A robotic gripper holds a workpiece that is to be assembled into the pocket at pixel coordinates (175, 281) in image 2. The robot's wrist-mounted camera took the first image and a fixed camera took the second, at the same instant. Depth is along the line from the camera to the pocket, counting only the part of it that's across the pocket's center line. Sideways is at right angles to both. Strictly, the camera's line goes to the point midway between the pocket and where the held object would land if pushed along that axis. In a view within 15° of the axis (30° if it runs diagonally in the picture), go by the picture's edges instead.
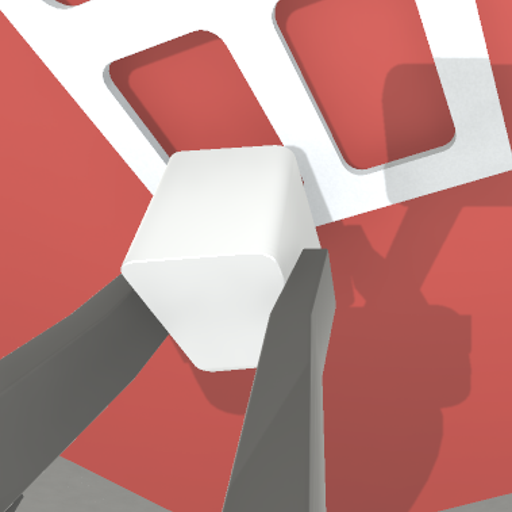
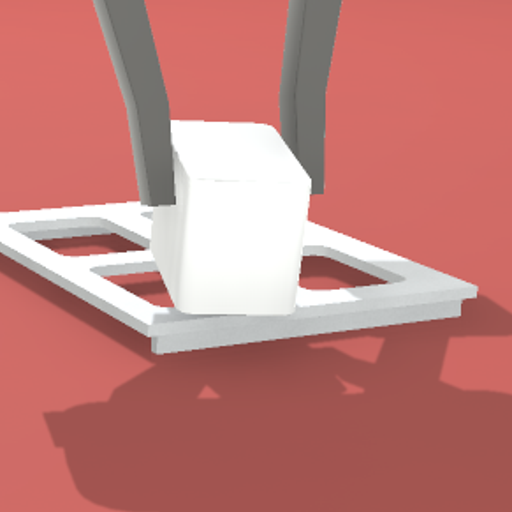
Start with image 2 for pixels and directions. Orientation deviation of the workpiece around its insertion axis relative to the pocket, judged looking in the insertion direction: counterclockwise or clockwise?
clockwise

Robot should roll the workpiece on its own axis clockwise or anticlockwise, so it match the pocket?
anticlockwise

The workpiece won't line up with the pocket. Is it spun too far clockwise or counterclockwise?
It's spun 16° too far clockwise.

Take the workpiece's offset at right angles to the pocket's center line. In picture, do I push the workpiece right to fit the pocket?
No

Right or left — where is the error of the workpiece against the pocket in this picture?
Right

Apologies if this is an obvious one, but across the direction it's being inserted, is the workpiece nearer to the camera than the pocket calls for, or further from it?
nearer

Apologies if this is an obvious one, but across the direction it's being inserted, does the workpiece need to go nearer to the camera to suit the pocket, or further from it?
further

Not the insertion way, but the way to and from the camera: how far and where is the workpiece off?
19 mm too close to the camera

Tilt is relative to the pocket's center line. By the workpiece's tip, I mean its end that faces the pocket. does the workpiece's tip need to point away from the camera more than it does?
no

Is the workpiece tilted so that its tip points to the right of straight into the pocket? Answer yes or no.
no
